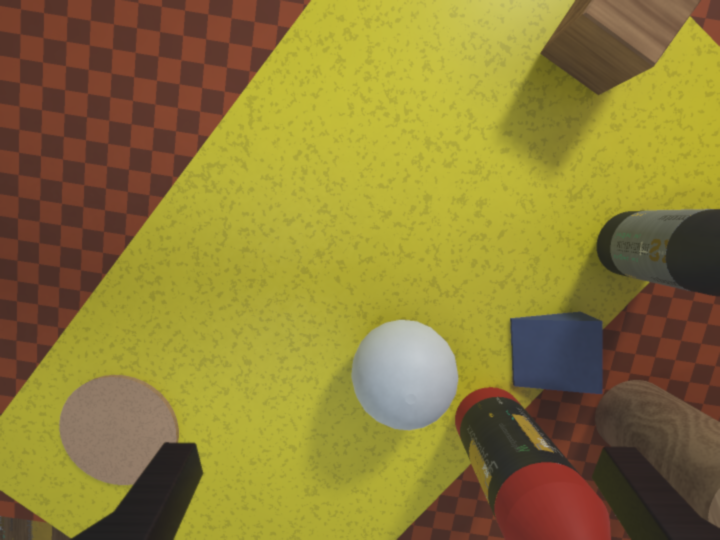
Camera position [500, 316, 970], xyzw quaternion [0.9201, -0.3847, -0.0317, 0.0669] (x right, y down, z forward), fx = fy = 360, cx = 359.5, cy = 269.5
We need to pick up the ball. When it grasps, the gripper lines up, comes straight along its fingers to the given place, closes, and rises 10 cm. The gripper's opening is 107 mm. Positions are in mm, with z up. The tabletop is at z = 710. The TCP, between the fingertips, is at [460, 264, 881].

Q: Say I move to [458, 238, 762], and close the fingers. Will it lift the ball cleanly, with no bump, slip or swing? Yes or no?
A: No

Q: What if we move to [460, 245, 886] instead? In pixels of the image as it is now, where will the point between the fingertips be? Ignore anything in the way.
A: [448, 517]

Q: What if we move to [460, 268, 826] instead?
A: [378, 366]
